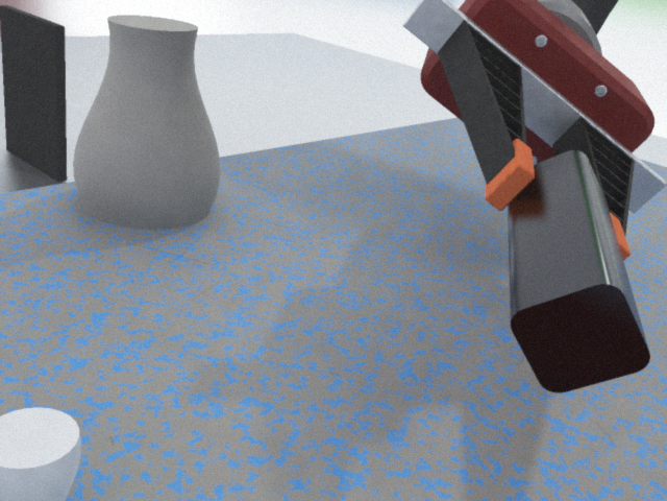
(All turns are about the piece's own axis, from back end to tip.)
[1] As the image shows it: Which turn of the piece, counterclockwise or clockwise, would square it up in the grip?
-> counterclockwise
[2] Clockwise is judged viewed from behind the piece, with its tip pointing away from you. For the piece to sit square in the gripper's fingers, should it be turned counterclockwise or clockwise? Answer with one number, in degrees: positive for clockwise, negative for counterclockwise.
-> 25
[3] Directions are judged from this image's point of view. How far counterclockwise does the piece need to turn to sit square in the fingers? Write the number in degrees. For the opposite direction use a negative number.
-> 25
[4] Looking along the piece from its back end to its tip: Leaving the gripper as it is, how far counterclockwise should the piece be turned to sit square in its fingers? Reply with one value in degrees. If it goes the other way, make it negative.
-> -25
